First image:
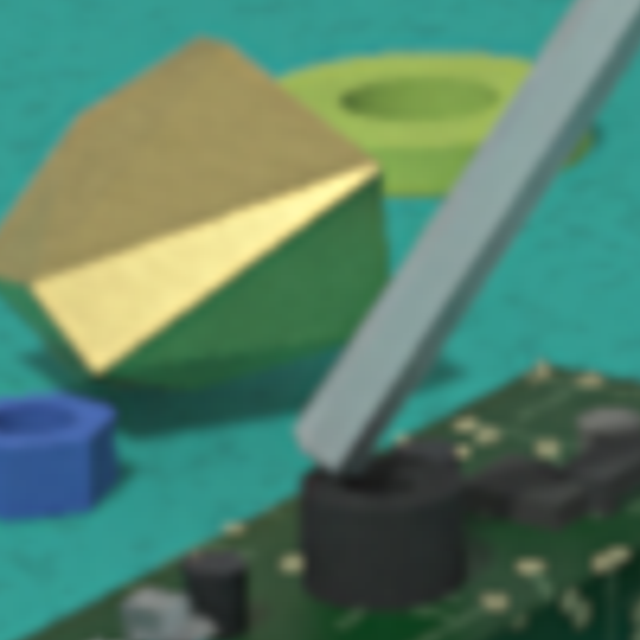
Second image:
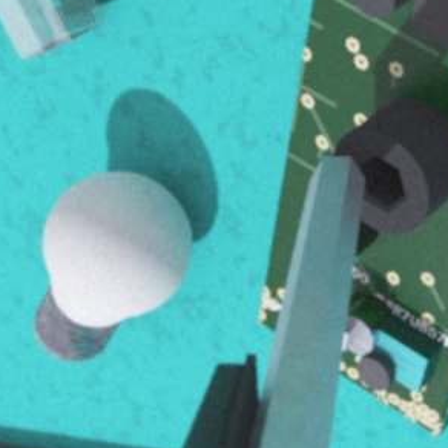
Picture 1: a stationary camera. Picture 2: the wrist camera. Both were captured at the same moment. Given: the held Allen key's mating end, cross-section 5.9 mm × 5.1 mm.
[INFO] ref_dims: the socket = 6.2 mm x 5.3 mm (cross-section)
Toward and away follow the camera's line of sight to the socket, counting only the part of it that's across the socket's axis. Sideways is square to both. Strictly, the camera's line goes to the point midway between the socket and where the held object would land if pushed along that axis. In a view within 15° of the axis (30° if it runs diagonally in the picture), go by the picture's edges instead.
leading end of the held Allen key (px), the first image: (324, 456)
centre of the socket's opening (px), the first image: (379, 480)
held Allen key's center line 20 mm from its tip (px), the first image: (465, 241)
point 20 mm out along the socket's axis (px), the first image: (371, 227)
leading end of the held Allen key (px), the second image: (338, 177)
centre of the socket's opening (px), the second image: (379, 183)
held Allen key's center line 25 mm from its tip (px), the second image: (320, 273)
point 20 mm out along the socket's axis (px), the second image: (265, 274)
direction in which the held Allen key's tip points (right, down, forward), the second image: [0.00, -0.44, 0.90]
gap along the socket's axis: 1.5 mm
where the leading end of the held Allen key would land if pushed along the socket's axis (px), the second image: (346, 171)
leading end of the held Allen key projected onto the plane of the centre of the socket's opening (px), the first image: (325, 475)
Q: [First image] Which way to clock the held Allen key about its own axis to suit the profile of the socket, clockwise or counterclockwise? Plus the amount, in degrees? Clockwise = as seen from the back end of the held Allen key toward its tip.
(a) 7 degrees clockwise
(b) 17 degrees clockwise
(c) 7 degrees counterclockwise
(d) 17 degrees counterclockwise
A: b
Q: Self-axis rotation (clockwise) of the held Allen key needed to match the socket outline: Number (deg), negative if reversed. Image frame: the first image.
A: +17
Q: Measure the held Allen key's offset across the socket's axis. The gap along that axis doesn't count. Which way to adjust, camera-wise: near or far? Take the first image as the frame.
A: Near.
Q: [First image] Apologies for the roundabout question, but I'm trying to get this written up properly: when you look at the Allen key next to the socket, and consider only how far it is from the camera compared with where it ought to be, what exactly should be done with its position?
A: Move it closer to the camera
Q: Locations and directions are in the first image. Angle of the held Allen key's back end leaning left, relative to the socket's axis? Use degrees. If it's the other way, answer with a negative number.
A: -34
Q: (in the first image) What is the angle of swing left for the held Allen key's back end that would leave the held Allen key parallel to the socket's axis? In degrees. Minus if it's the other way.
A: +34
